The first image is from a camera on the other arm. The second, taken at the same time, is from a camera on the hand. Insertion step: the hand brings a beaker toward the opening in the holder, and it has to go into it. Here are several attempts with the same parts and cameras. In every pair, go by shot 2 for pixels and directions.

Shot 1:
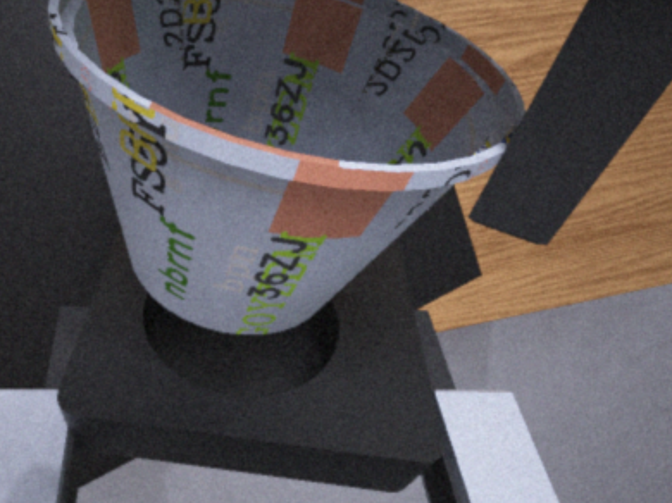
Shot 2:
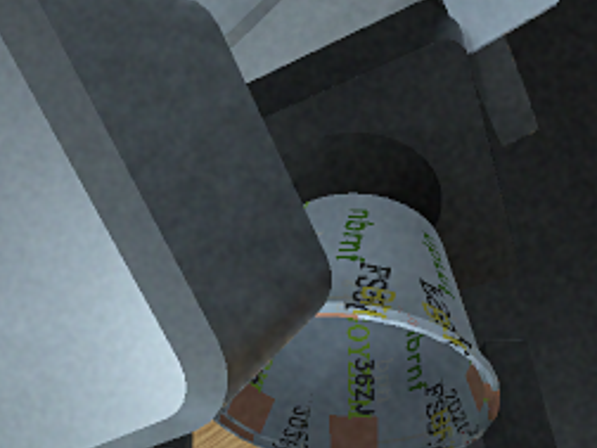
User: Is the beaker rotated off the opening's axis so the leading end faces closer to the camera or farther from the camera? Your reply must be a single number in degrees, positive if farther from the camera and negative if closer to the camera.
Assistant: -1
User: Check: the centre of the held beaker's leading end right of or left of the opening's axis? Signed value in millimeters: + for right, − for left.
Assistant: +1.3
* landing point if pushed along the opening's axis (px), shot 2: (350, 187)

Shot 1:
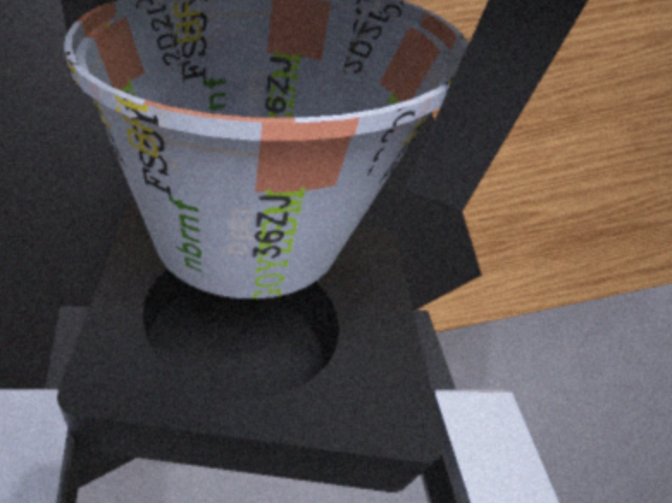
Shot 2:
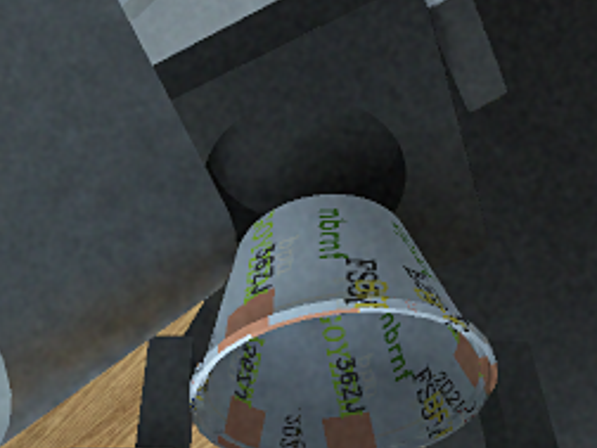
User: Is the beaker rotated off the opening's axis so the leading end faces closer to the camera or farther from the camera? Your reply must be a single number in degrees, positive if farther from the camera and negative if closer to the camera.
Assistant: +1
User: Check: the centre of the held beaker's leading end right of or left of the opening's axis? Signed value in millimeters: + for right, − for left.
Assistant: +3.2
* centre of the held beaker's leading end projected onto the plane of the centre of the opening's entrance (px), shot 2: (317, 199)

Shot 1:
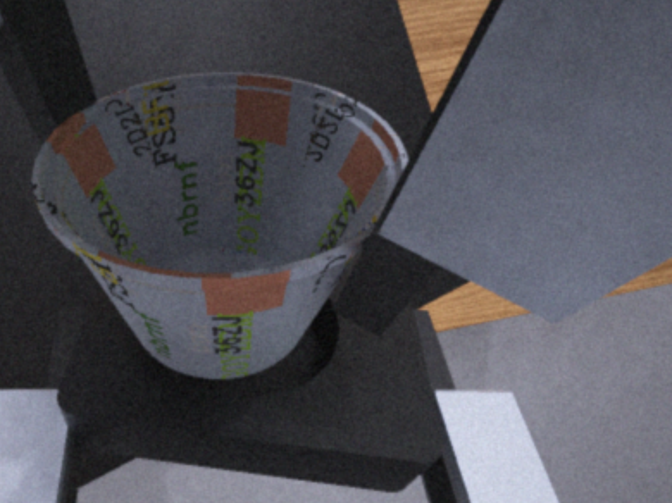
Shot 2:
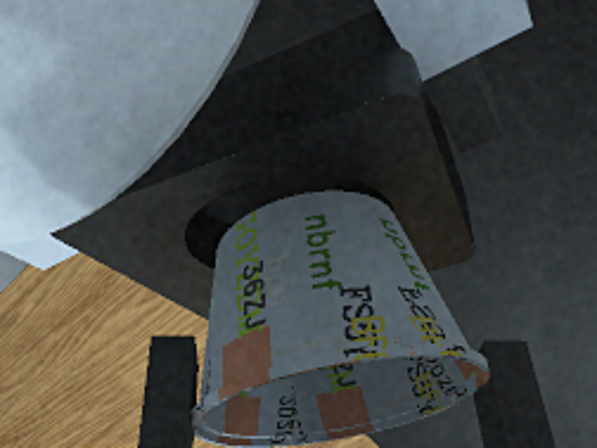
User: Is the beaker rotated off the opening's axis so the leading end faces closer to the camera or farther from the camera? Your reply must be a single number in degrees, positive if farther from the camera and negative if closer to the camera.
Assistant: +3
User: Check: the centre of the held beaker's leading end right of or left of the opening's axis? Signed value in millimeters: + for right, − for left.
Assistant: +3.4
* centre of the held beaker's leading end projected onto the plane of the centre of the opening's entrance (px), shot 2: (303, 218)

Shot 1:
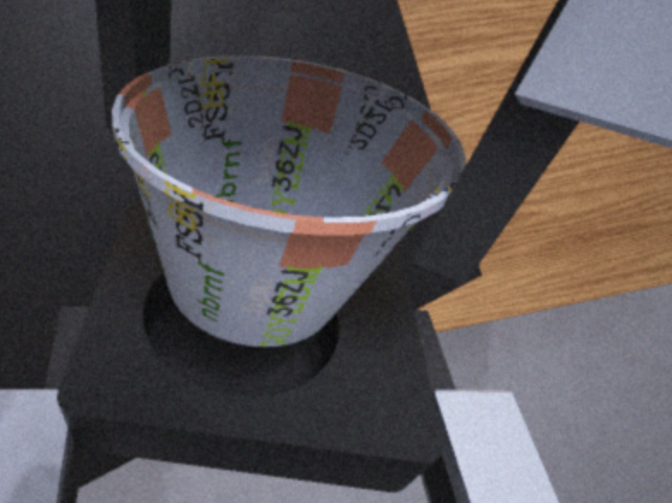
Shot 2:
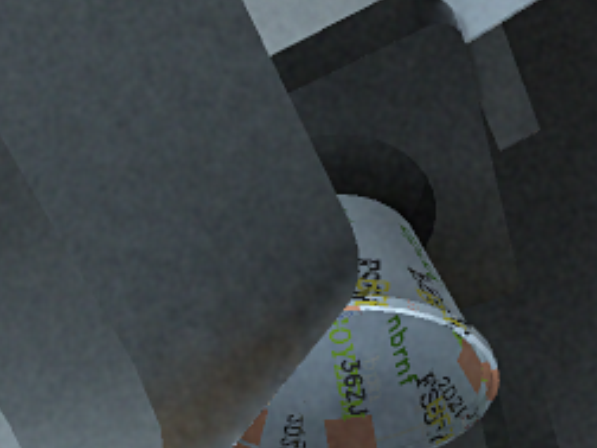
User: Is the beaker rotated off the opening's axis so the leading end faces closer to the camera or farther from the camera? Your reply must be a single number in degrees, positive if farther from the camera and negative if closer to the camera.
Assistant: -2
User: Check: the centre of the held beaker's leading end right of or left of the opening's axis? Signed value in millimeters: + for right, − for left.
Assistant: -0.6
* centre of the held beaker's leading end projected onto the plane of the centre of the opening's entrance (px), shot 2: (327, 239)

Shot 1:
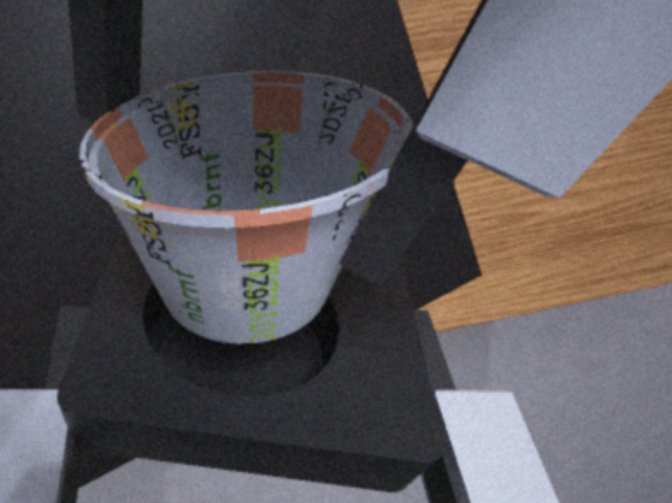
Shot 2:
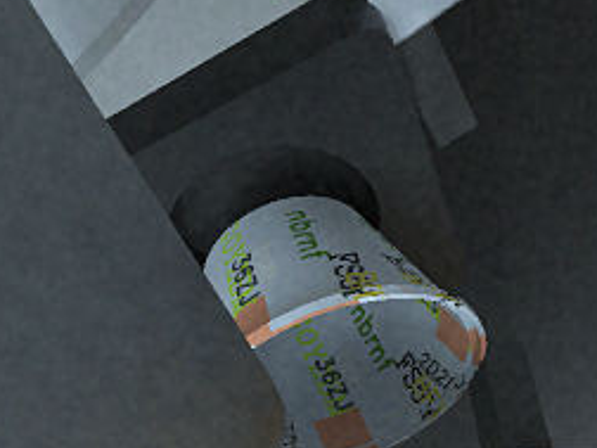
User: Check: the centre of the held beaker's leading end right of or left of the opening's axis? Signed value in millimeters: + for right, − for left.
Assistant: +1.8
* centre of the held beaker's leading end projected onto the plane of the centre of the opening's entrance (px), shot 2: (285, 253)
